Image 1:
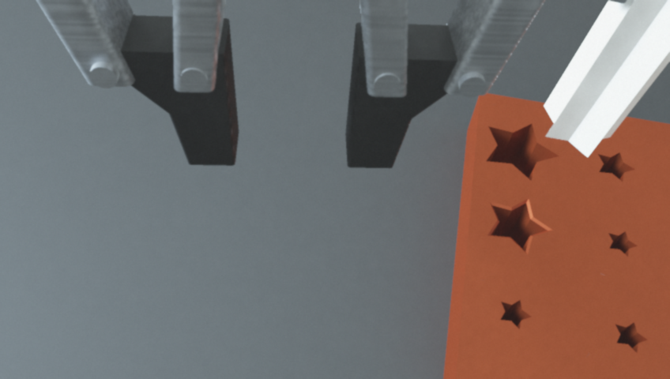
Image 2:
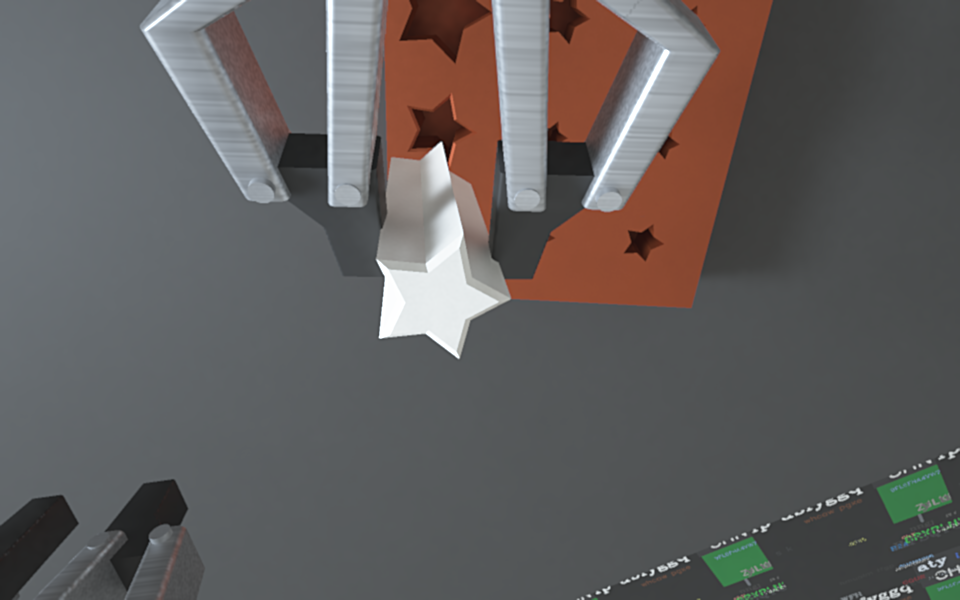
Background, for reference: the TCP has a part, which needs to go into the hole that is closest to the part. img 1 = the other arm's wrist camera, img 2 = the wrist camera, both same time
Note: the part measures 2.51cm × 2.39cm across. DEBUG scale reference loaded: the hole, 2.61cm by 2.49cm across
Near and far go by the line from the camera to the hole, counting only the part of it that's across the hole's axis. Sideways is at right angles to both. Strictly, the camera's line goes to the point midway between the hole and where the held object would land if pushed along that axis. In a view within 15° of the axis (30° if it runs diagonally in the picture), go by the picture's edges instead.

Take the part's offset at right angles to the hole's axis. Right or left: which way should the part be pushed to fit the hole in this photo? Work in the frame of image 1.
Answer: It should be pushed to the left.
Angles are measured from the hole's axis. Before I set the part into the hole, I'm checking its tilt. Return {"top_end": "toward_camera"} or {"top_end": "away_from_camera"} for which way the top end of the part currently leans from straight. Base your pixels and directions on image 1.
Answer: {"top_end": "away_from_camera"}
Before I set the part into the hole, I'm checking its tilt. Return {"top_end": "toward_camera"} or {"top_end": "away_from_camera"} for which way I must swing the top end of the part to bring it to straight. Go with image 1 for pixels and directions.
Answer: {"top_end": "toward_camera"}
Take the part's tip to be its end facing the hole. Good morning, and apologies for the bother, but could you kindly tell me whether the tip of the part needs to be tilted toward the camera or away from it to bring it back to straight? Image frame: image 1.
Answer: Away
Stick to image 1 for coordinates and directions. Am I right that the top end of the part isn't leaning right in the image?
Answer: No
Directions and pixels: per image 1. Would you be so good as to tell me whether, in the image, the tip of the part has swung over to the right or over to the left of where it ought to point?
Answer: It has swung 5° over to the left.
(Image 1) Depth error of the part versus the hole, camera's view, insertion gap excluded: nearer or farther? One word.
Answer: nearer
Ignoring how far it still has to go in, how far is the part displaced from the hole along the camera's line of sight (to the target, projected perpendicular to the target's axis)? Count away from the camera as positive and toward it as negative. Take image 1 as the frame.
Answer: -1 mm
